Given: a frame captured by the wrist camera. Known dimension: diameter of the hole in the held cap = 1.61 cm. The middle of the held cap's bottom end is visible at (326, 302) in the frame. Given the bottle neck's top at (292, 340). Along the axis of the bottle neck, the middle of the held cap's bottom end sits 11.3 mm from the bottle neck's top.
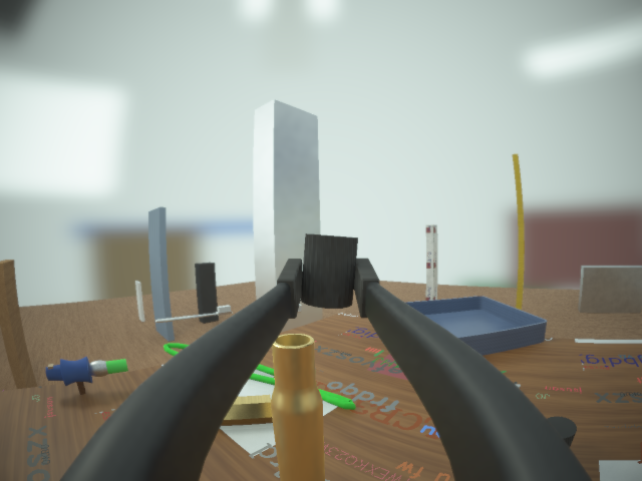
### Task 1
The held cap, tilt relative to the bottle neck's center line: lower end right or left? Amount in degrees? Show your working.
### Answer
Lower end at (326, 302)
20 mm back along its center line: (330, 252)
If it were straight, that would be at (325, 252)
The difference has a component of 5.2 px right
At about 2.55 px/mm, that's 5.2 / 2.55 = 2.0 mm
Its top leans asin(2.0 / 20) = 6° that way, so its lower end points left
=> 6° left
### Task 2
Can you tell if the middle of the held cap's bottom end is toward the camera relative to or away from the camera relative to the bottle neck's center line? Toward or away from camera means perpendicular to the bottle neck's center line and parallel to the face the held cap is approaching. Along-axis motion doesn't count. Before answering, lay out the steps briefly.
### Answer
Lower end at (326, 302), bottle neck at (292, 340)
Gap along the axis ≈ 11.3 mm
Pushed straight on, it lands at (327, 328)
Its miss has a component of 10.3 px away from the camera
Scale that way ≈ 0.84 px/mm
Offset = 10.3 / 0.84 = 12.3 mm
=> Away
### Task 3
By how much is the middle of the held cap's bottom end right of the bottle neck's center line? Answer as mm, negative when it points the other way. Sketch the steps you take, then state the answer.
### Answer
Lower end at (326, 302), bottle neck at (292, 340)
Gap along the axis ≈ 11.3 mm
Pushed straight on, it lands at (327, 328)
Its miss has a component of 34.6 px right
Scale that way ≈ 2.61 px/mm
Offset = 34.6 / 2.61 = 13.3 mm
=> 13.3
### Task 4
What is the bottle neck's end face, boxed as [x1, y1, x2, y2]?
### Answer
[271, 333, 314, 347]
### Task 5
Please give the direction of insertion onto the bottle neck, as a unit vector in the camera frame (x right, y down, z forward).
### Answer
[0.02, 1.00, 0.01]
